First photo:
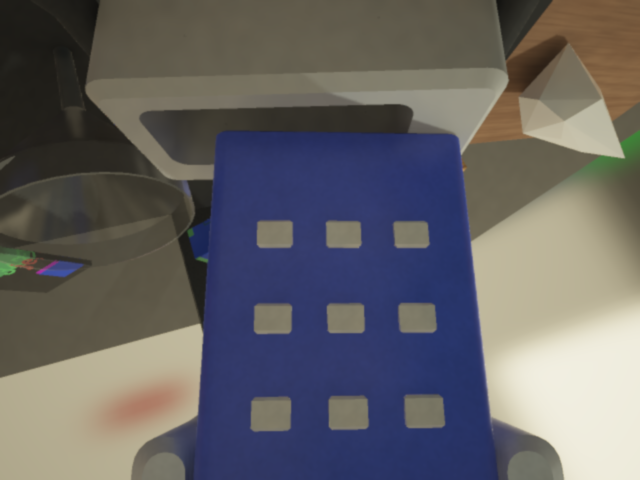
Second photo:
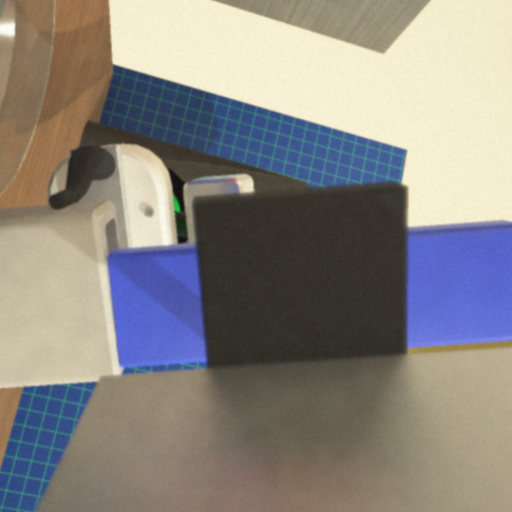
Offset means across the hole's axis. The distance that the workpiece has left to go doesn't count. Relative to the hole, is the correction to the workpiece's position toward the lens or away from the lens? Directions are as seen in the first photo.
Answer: Toward the lens

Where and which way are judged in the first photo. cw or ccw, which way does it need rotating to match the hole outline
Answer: ccw

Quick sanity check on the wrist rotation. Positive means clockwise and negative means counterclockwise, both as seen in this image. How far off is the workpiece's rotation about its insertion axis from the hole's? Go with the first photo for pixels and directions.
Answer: 4°

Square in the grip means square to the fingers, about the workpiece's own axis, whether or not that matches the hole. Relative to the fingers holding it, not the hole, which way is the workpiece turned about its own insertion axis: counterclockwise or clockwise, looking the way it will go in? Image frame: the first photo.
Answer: Clockwise

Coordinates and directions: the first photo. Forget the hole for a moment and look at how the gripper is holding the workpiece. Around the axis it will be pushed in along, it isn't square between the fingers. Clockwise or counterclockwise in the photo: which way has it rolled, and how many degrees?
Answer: clockwise, 4 degrees

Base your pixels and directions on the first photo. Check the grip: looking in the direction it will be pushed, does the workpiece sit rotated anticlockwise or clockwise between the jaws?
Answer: It sits rotated clockwise between the jaws.

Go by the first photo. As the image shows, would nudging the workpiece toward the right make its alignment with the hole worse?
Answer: Yes

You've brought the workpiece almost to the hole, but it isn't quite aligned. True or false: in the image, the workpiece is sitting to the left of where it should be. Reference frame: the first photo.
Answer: False
